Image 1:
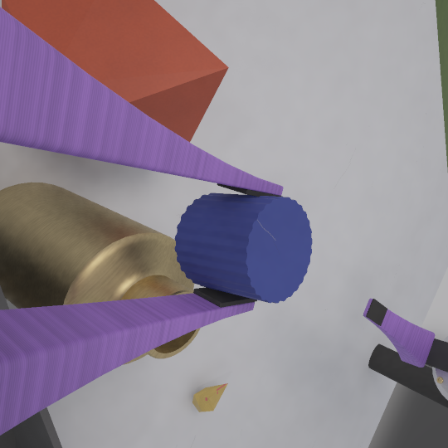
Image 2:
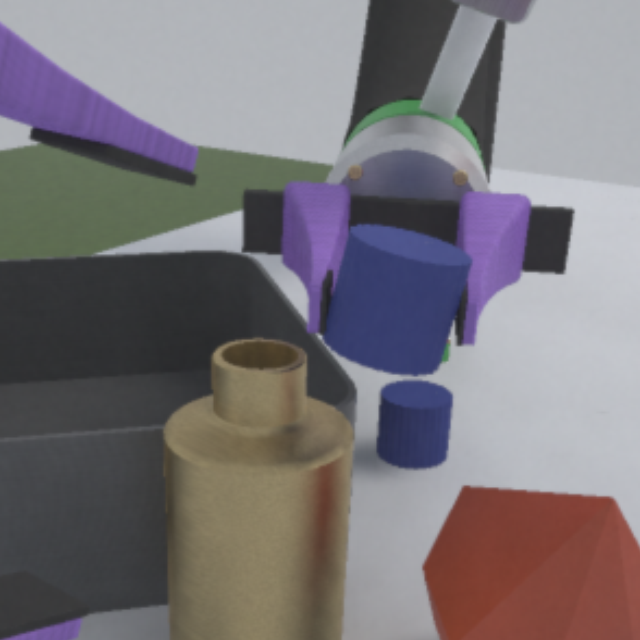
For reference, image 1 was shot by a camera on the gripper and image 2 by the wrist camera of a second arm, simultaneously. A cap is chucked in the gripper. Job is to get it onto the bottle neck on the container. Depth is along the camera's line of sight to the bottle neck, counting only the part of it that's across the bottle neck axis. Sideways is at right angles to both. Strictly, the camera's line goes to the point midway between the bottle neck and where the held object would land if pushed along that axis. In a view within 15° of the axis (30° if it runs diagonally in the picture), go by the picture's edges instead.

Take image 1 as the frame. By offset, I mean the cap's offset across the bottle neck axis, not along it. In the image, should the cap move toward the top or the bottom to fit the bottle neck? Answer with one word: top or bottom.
bottom
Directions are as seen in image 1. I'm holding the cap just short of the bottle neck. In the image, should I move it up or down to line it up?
down
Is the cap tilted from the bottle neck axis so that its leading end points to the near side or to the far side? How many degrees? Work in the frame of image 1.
far side, 7°
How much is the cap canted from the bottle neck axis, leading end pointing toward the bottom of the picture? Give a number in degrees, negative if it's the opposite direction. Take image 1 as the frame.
+9
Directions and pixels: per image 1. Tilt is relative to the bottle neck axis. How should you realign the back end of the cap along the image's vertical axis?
Tilt it down
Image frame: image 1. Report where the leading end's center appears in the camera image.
[214, 240]
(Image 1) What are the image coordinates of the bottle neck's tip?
[176, 325]
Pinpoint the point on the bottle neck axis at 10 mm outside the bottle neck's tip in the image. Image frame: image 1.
[196, 337]
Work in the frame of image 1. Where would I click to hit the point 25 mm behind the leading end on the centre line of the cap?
[273, 249]
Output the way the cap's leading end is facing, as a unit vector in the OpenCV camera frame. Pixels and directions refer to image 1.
[-0.84, -0.12, 0.54]
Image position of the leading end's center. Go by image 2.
[380, 350]
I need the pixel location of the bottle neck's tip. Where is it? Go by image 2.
[259, 354]
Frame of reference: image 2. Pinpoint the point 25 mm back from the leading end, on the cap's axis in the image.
[407, 258]
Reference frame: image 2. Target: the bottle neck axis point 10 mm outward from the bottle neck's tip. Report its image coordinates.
[260, 319]
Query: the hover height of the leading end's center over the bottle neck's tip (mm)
4.8 mm
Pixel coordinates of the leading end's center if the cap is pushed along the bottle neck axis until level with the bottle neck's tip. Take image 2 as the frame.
[379, 368]
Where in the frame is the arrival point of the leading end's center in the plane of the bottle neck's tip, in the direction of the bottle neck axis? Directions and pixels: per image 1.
[204, 236]
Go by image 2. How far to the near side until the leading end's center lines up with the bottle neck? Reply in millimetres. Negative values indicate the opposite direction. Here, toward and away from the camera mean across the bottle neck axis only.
-6.1
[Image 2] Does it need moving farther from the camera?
Yes.
